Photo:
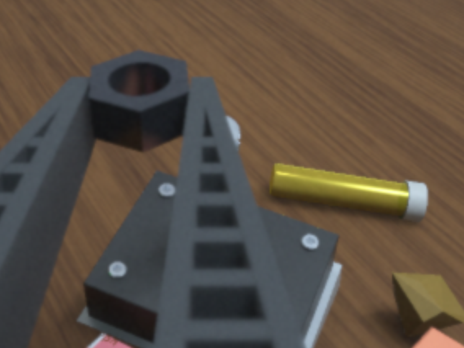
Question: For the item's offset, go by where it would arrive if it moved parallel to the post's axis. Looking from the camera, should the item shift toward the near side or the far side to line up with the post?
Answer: Far side
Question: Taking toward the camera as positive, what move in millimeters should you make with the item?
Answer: -11.2 mm
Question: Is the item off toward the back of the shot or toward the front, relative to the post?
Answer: Toward the front
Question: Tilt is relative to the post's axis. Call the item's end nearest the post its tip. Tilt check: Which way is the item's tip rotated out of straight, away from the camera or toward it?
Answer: The tip is rotated 9.9° toward the camera.
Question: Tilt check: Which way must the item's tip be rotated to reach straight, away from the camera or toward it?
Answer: The tip must be rotated 9.9° away from the camera.
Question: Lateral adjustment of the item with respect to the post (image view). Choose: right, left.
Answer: Right
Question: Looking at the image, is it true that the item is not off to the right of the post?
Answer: Yes
